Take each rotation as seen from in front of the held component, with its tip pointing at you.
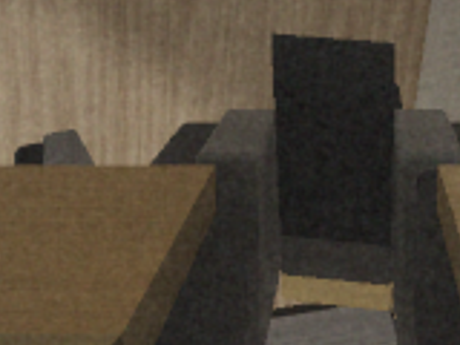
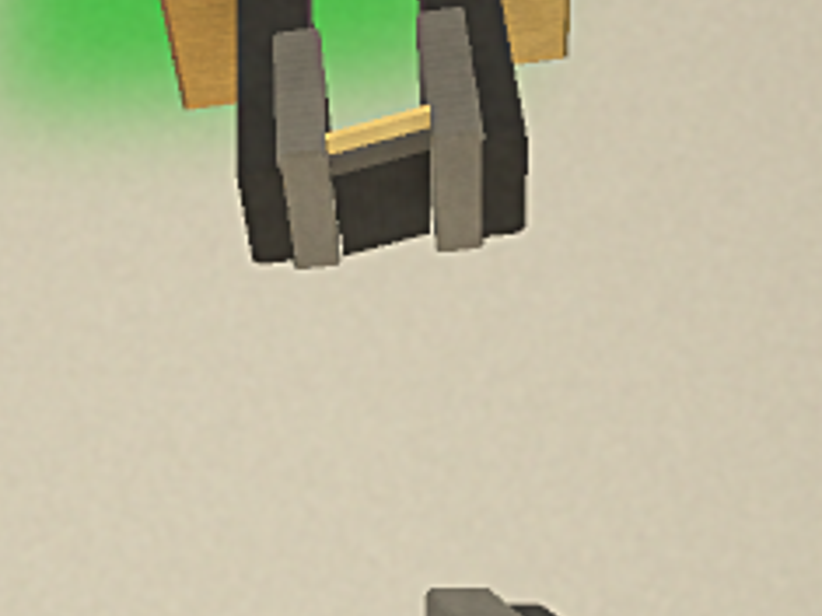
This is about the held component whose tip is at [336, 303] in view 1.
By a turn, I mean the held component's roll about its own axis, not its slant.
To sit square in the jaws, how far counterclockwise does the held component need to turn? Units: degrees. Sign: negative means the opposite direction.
-8.7

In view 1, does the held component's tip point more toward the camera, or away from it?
Away

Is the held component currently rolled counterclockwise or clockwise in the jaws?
Counterclockwise
